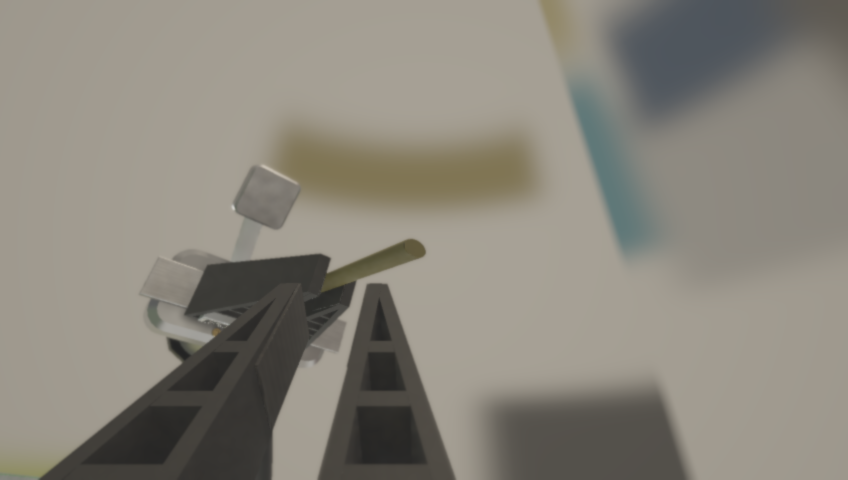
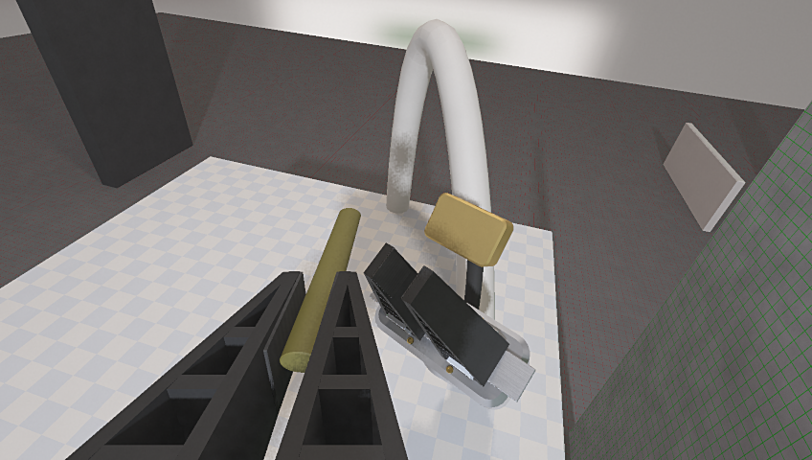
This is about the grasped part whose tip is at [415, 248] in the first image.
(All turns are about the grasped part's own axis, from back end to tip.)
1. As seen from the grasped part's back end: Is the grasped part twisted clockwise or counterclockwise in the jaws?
Clockwise
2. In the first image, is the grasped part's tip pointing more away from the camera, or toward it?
Toward
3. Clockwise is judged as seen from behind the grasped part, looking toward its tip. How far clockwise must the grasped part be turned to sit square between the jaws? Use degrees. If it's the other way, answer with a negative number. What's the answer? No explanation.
-5
